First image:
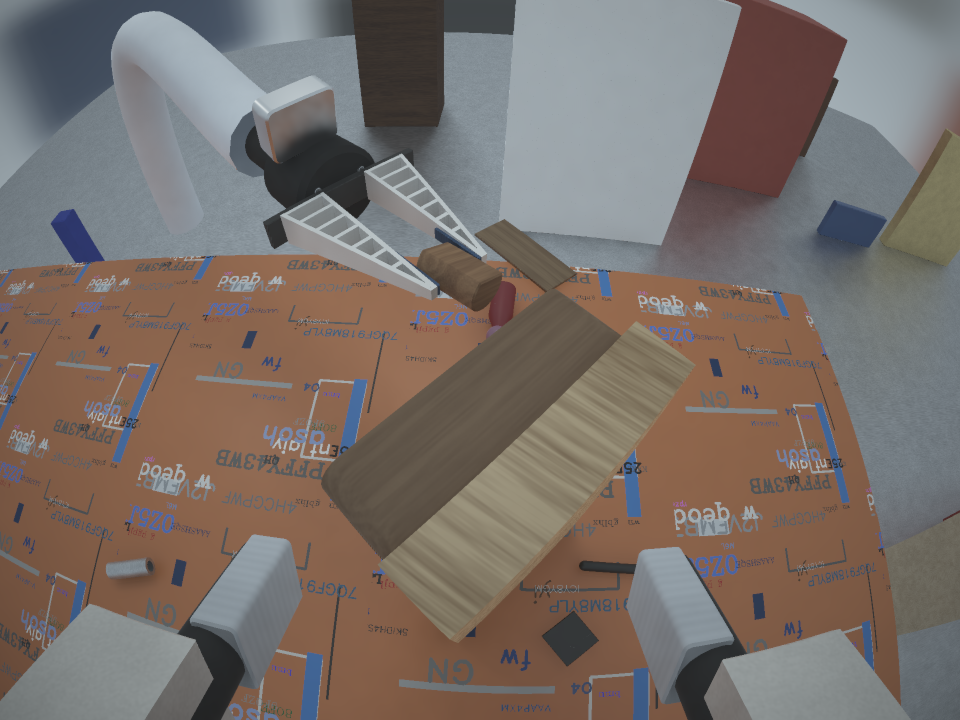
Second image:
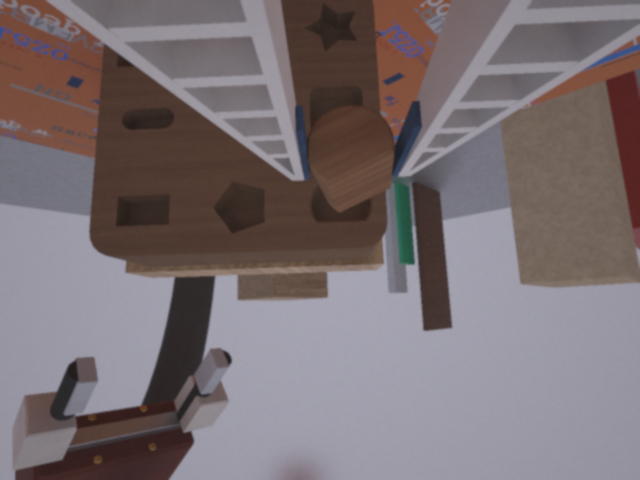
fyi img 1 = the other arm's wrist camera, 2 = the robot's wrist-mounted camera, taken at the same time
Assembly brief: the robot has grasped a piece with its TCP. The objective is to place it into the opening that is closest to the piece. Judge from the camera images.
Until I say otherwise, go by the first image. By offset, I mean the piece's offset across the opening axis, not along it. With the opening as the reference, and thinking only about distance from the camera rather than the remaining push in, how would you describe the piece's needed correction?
Closer to the camera
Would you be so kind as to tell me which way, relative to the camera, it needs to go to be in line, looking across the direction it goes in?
Toward the camera
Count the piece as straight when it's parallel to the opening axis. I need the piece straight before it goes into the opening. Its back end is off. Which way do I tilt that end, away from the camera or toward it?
Away from the camera.
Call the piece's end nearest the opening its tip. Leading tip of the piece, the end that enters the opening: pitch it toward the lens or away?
Toward the lens
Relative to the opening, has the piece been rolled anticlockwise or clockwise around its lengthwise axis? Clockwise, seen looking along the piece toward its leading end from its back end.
Anticlockwise
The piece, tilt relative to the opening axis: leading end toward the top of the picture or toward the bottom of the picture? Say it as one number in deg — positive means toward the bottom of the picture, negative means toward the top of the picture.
-5
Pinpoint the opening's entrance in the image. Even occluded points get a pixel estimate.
(527, 332)
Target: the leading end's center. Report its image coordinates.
(488, 290)
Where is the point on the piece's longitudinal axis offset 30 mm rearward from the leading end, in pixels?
(443, 263)
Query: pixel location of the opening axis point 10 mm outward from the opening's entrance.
(512, 321)
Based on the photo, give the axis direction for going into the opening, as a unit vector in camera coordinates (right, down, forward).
[0.71, 0.59, -0.38]
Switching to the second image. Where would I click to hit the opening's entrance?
(340, 202)
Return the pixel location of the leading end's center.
(356, 184)
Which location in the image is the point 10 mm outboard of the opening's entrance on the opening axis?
(341, 196)
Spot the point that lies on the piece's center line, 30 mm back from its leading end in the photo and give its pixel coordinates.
(351, 156)
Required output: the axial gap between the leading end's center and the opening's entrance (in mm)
31 mm
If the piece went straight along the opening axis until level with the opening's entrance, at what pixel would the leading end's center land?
(352, 205)
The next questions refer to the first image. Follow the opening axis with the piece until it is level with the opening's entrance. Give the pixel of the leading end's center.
(534, 324)
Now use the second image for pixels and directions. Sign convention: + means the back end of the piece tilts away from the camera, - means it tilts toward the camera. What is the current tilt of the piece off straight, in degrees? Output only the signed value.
-3
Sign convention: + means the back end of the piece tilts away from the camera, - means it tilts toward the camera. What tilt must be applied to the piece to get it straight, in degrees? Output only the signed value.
+3
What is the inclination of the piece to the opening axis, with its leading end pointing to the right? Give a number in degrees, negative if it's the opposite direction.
7
